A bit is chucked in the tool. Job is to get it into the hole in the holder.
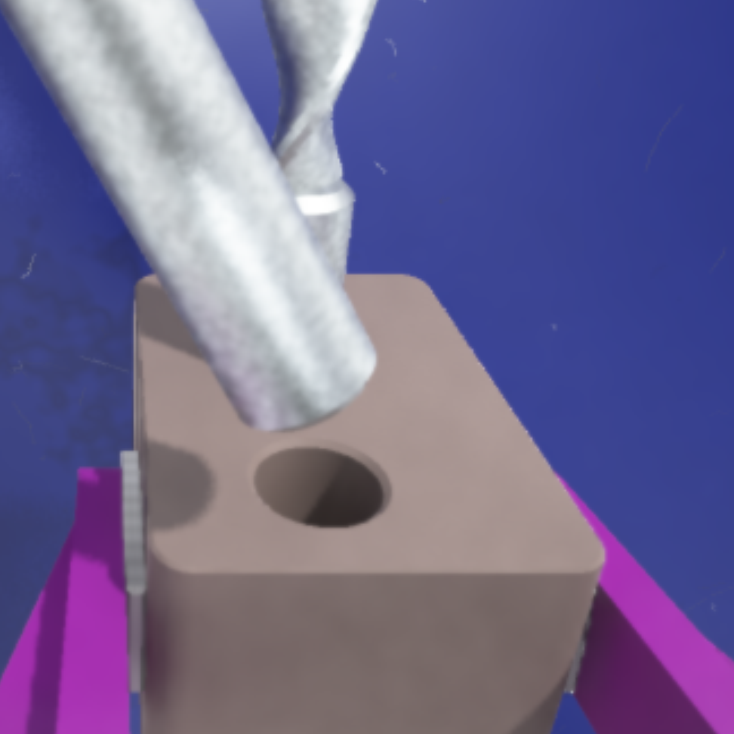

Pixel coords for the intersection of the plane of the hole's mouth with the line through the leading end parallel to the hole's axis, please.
(293, 546)
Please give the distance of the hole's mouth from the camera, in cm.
9.1 cm
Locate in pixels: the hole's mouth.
(318, 479)
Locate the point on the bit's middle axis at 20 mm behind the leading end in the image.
(188, 171)
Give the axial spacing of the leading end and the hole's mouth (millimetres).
15.4
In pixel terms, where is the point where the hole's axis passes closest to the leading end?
(336, 335)
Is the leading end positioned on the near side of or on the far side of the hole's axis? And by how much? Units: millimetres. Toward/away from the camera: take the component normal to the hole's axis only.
9.6 mm to the near side
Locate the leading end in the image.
(311, 393)
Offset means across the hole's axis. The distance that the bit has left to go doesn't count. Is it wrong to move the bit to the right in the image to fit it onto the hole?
No
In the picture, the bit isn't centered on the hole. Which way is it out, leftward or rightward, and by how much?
Leftward, 1.4 mm
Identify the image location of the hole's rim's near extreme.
(314, 521)
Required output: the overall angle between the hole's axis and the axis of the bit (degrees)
31
